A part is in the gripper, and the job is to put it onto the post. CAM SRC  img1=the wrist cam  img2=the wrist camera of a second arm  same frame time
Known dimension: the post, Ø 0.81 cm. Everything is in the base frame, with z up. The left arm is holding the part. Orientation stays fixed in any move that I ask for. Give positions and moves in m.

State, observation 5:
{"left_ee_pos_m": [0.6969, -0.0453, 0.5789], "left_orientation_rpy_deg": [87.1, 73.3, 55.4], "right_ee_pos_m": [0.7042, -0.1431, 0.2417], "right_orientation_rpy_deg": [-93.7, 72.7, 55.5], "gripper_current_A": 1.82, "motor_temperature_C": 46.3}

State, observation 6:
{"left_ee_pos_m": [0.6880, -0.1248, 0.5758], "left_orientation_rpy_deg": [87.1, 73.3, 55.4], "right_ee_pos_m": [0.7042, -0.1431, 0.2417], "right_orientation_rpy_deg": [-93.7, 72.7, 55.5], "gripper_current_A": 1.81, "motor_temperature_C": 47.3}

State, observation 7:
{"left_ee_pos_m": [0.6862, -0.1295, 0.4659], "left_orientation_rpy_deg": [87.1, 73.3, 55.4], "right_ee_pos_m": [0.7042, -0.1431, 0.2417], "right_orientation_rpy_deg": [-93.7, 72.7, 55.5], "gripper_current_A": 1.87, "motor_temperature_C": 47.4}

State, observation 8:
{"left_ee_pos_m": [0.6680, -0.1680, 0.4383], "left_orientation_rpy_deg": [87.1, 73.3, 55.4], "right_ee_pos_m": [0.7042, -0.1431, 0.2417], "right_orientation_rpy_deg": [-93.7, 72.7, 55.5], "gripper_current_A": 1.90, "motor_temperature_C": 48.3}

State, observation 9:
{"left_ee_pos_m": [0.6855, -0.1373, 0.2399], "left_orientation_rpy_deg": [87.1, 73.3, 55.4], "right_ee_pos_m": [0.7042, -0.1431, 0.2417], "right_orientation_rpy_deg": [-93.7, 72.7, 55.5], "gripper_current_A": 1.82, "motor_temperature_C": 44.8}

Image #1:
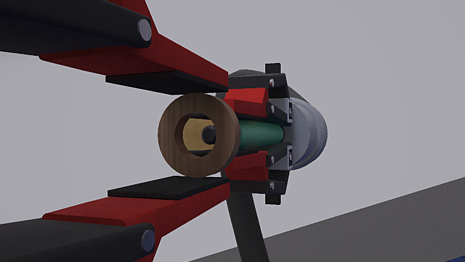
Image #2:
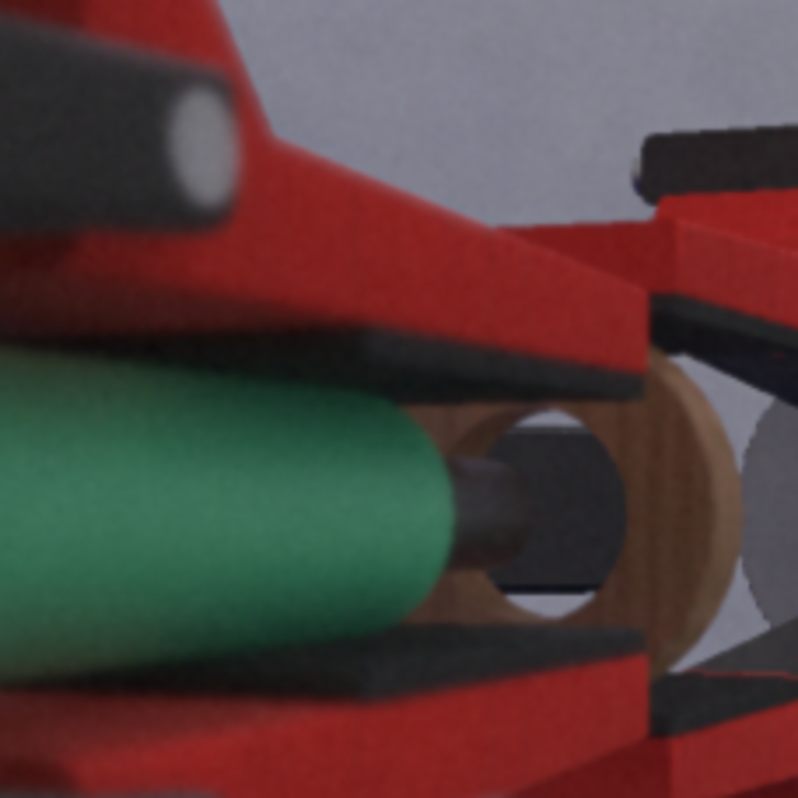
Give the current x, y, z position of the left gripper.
[0.6855, -0.1373, 0.2399]
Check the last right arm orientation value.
[-93.7, 72.7, 55.5]
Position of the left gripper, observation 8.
[0.6680, -0.1680, 0.4383]
